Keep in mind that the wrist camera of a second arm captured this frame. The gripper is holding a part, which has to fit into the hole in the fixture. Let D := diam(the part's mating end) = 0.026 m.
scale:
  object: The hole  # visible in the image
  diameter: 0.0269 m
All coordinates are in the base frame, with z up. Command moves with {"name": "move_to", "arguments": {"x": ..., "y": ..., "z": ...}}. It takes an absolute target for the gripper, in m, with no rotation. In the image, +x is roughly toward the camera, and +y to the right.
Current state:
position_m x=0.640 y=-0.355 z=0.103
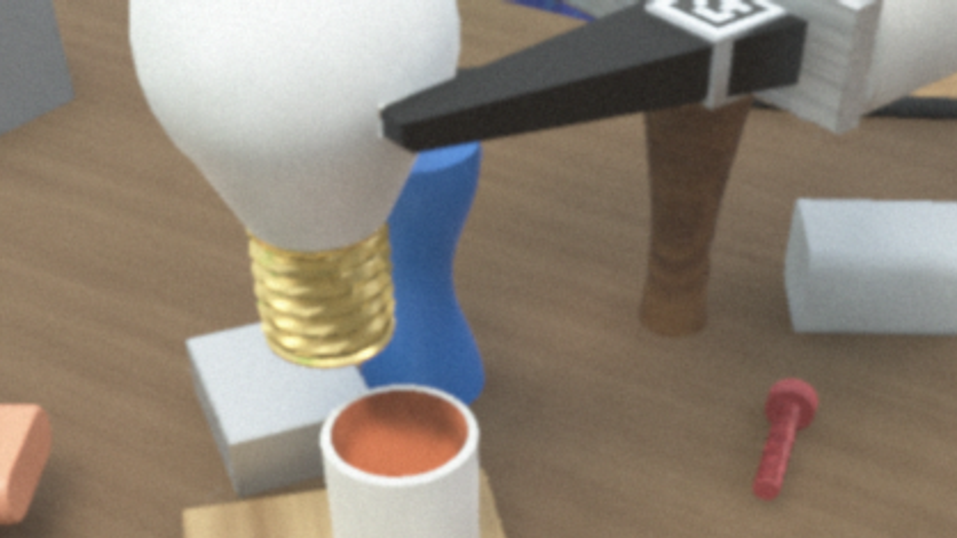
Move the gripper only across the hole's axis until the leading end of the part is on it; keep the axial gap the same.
{"name": "move_to", "arguments": {"x": 0.656, "y": -0.343, "z": 0.103}}
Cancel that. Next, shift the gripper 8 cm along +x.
{"name": "move_to", "arguments": {"x": 0.720, "y": -0.355, "z": 0.103}}
